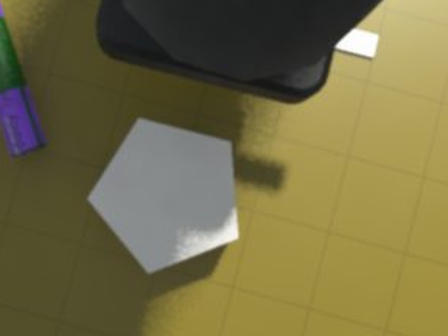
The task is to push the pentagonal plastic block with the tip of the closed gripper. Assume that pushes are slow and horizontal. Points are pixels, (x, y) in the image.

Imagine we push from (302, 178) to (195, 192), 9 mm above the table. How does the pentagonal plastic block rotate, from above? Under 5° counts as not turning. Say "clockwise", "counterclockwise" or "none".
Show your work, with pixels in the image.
In the image, it goes mostly left.
The center of mass is at (167, 194).
The push's line passes through the center of mass.
Pushing left, through the center of mass, slides it with almost no turn.
Answer: none
